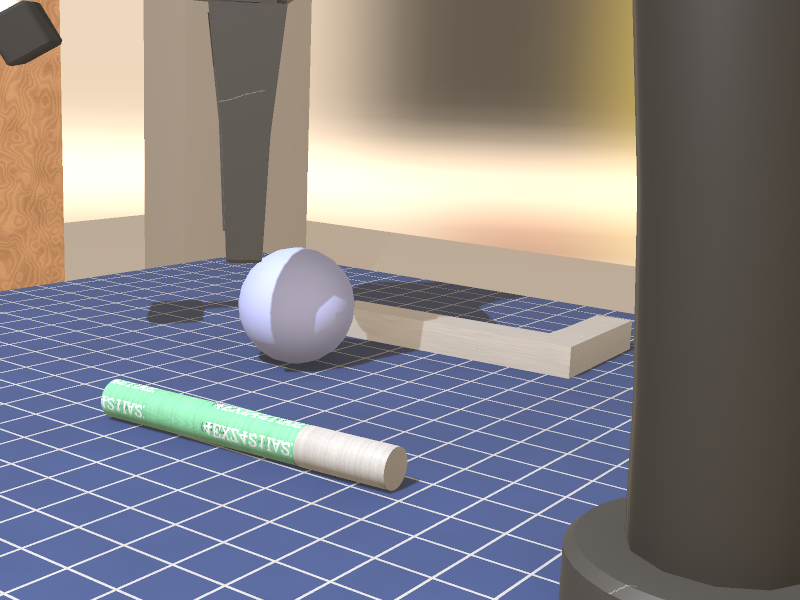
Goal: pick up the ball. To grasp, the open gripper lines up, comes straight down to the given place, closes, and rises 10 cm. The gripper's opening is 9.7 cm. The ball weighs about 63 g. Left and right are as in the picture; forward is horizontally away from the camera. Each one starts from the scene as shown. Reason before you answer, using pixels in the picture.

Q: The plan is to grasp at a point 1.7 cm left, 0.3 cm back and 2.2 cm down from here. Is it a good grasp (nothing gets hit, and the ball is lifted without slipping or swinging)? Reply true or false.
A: Open fingertips: (204, 270) and (204, 307)
Their height above the table: 3.8 cm
Way in: clear.
Between the pads: nothing. They close 1.0 cm to the side of it.
Answer: false

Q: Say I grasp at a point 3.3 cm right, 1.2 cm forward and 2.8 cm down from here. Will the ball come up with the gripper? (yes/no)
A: Open fingertips: (299, 279) and (315, 317)
Their height above the table: 3.2 cm
Way in: clear.
The fingers overlap it by 2.7 cm from their tips.
Width at the pads: 5.8 cm
Once gripped, the pads press on it about 10° from head-on.
Weight: about 63 g
Center of mass: (296, 305), 0.6 cm horizontally from the middle of where it's gripped
The pads can hold that.
Answer: yes
